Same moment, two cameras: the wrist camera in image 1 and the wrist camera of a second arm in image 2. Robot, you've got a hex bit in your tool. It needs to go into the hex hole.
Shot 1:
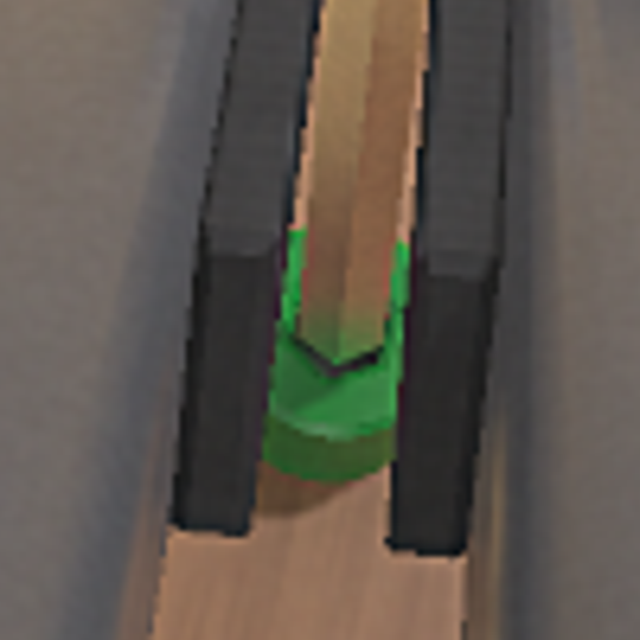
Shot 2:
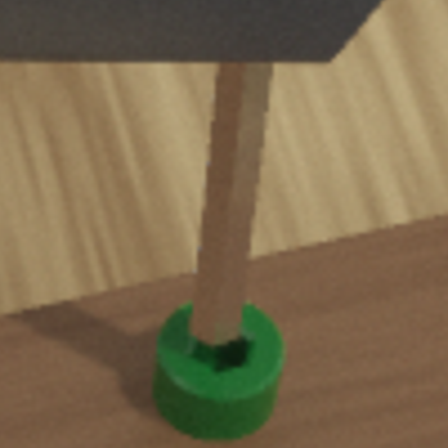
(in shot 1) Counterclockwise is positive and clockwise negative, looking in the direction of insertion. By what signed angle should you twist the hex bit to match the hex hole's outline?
-7.3°
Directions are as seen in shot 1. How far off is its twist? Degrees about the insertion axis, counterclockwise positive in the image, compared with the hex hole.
+7.3
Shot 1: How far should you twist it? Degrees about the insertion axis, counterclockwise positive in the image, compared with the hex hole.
-7.3
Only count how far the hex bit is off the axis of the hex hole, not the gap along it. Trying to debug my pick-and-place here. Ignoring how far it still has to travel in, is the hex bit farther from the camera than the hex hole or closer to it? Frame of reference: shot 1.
Closer
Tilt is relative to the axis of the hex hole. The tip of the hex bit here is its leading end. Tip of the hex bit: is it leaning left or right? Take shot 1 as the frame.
Right.
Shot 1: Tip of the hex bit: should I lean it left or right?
Left.
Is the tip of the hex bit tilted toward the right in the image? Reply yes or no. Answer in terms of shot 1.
yes
